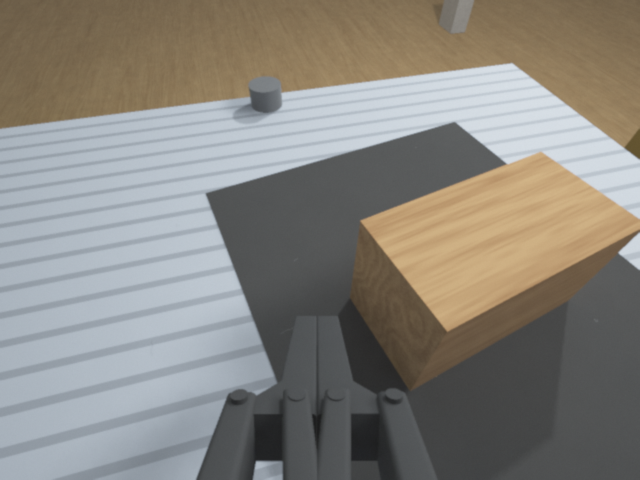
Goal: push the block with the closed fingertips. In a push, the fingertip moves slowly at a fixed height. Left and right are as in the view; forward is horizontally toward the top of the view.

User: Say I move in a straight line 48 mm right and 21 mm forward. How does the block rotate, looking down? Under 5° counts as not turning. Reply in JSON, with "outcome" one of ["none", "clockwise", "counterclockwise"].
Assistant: {"outcome": "none"}

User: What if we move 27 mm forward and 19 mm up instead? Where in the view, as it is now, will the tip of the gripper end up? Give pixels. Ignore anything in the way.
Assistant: (317, 252)

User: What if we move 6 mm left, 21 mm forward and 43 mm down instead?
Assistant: (305, 330)

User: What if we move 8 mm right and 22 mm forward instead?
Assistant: (335, 287)

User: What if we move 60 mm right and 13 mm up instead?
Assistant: (471, 317)

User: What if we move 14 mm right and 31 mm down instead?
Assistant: (346, 361)

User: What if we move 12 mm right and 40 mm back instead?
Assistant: (350, 441)

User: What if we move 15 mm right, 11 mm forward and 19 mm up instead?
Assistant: (356, 284)

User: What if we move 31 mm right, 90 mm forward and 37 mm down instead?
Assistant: (365, 228)
